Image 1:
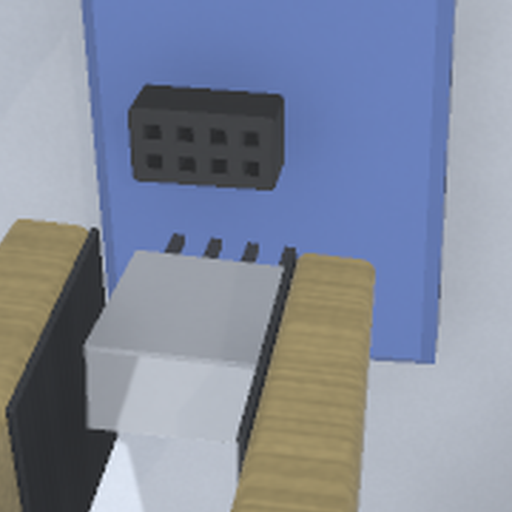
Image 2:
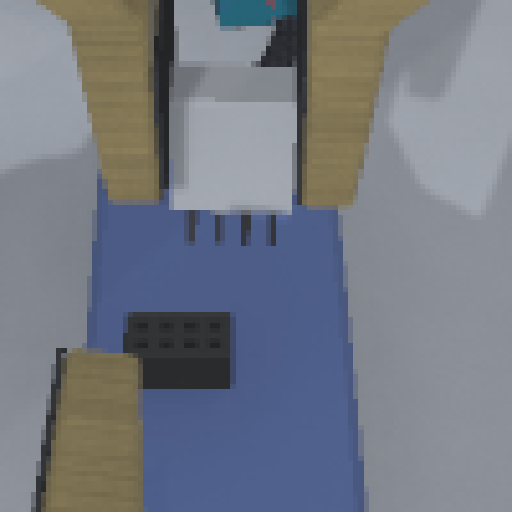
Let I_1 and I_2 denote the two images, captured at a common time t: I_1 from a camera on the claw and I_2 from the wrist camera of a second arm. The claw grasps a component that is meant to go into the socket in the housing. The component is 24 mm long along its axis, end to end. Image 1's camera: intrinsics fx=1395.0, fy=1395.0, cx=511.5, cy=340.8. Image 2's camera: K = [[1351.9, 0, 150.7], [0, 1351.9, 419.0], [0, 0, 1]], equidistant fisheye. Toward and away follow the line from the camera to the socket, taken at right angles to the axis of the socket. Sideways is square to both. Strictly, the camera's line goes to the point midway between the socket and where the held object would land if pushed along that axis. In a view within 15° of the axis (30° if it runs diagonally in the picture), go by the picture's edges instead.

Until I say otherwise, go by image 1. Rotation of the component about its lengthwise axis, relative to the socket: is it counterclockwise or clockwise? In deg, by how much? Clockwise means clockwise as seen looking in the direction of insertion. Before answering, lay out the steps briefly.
Across its tip, its midline runs from (173, 254) to (294, 268)
Matched to the socket, that would run from (173, 257) to (294, 266)
So it's rolled about 3° clockwise
Answer: Clockwise, 3°
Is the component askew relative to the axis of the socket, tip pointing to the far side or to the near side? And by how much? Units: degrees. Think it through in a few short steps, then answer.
Tip at (234, 261)
20 mm back along its center line: (189, 371)
If it were straight, that would be at (190, 376)
The difference has a component of 4.3 px to the near side
At about 9.82 px/mm, that's 4.3 / 9.82 = 0.4 mm
Its rear end leans asin(0.4 / 20) = 1° that way, so its tip points to the far side
Answer: Far side, 1°
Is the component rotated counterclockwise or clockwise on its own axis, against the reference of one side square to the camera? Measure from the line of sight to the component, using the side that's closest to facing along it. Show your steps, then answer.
Across its tip, its midline runs from (173, 254) to (294, 268)
Square to the camera, that would run from (176, 238) to (291, 284)
So it's rolled about 18° counterclockwise
Answer: Counterclockwise
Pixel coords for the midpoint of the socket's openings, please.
(201, 151)
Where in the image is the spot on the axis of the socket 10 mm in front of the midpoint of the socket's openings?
(181, 191)
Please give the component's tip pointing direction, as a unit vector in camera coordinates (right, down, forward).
[0.01, -0.51, 0.86]
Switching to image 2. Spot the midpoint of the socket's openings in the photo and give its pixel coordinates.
(178, 333)
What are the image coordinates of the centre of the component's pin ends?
(232, 232)
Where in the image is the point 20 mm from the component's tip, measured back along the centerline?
(233, 111)
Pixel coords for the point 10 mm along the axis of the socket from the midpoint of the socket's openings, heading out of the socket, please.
(177, 285)
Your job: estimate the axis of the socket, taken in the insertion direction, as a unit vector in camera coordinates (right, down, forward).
[0.03, 0.62, 0.79]
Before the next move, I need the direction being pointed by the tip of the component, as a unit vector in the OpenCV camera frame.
[0.03, 0.63, 0.77]
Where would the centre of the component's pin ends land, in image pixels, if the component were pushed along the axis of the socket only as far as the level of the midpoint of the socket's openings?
(230, 340)
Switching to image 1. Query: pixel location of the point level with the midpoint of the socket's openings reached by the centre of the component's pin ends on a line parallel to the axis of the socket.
(270, 167)
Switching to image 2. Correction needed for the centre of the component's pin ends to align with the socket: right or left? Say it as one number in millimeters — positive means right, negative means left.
-7.4
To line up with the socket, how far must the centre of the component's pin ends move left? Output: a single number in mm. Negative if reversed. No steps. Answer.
7.4
